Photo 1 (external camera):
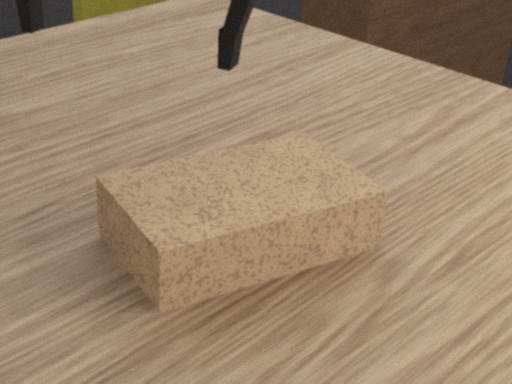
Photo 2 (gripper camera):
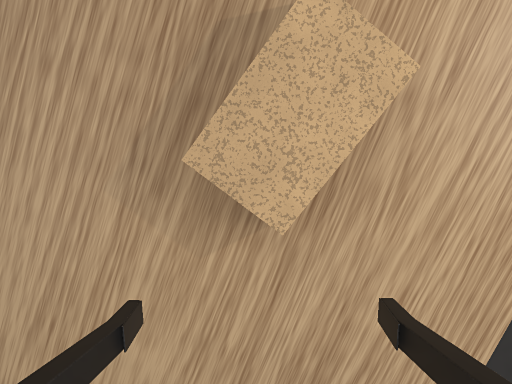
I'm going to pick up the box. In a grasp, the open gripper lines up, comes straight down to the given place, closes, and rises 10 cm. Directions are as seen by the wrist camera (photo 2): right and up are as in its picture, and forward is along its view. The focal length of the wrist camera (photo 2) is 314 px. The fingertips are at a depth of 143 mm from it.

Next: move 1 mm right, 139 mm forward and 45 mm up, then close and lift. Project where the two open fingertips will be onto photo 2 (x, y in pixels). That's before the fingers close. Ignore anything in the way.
(199, 202) and (318, 200)

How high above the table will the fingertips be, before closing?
17 mm

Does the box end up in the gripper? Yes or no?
No
